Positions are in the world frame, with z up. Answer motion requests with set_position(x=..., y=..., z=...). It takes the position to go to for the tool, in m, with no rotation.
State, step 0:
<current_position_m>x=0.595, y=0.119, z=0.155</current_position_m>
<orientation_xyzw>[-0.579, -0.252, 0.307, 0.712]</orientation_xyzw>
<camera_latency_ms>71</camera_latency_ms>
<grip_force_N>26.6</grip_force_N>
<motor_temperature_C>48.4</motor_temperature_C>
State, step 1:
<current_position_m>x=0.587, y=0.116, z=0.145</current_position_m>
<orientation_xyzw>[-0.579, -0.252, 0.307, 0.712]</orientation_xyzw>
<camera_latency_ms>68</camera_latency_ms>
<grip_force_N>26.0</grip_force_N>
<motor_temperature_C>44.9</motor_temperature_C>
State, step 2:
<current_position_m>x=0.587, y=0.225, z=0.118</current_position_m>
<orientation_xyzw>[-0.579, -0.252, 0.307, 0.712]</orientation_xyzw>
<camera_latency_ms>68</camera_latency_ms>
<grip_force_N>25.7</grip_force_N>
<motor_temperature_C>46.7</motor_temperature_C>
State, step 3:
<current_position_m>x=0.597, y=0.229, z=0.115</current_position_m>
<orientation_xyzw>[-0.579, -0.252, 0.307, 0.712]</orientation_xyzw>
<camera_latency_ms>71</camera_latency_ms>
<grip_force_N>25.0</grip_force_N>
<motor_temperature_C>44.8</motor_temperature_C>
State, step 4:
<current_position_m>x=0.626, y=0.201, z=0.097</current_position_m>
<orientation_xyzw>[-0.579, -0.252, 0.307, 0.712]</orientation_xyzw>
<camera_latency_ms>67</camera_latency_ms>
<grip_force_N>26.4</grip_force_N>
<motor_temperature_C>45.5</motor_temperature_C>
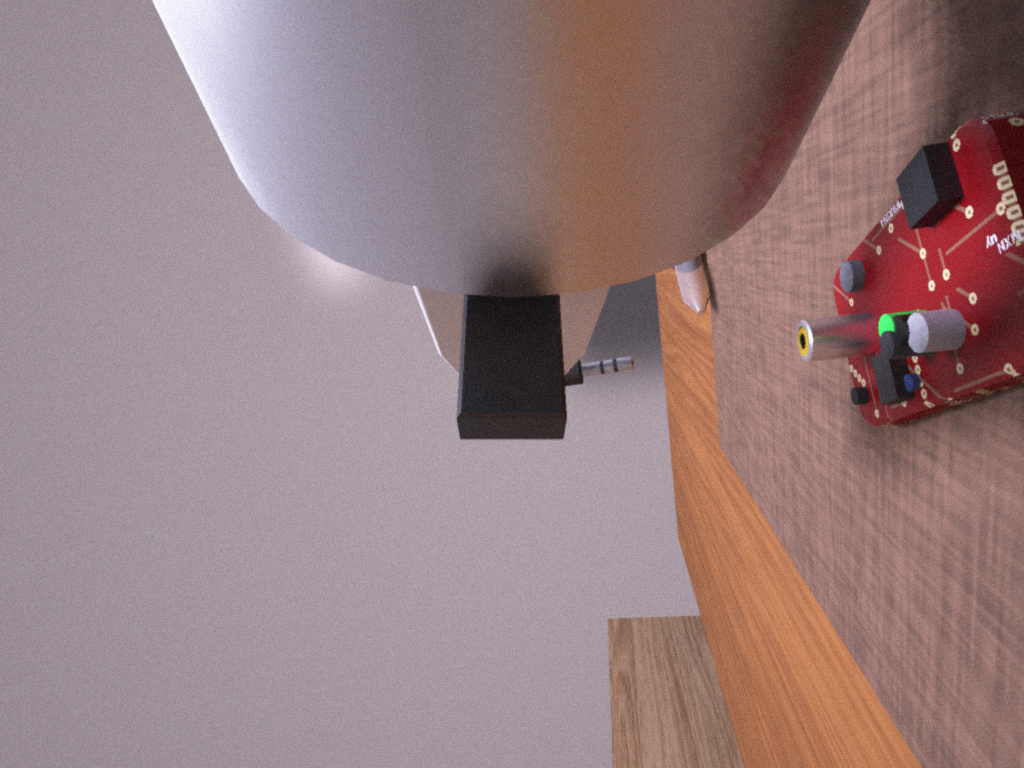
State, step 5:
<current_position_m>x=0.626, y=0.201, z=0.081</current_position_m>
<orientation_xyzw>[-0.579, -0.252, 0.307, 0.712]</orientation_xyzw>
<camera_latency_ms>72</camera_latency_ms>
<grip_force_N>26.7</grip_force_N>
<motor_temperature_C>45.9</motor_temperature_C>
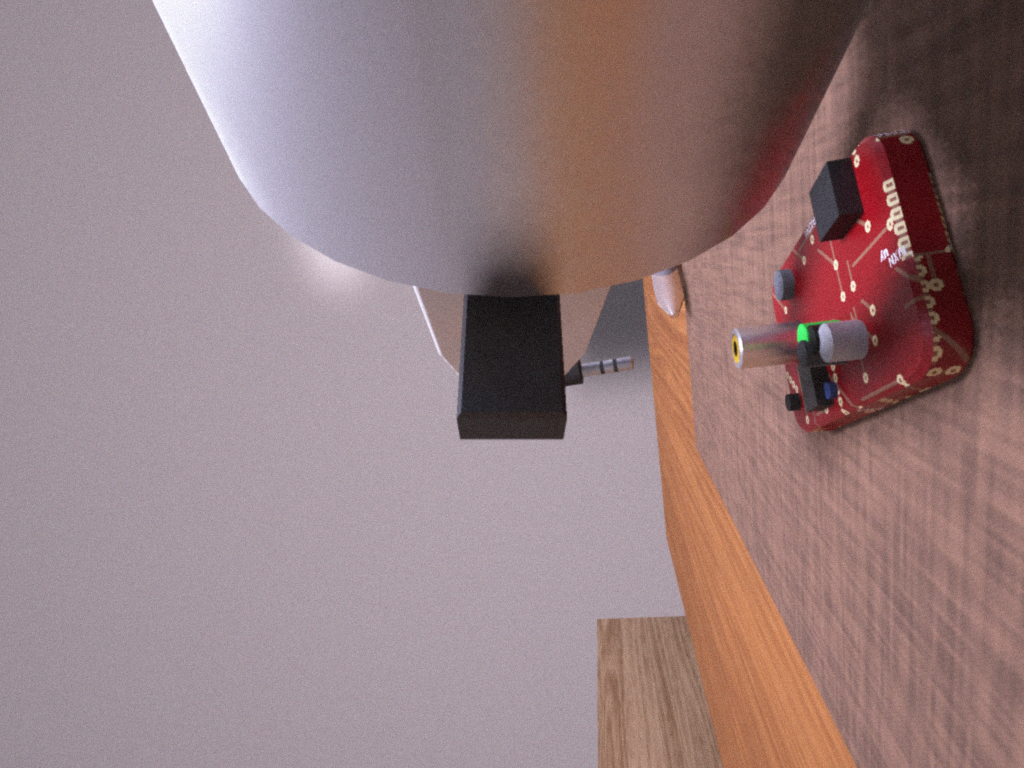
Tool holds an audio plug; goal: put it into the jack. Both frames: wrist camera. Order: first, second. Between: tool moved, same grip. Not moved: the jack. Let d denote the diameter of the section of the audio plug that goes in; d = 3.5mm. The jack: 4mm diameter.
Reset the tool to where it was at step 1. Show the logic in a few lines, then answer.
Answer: Now at x=0.626, y=0.201, z=0.081
Move by x=-0.039, y=-0.085, z=0.064
x: 0.626 - 0.039 = 0.587
y: 0.201 - 0.085 = 0.116
z: 0.081 + 0.064 = 0.145
Answer: set_position(x=0.587, y=0.116, z=0.145)
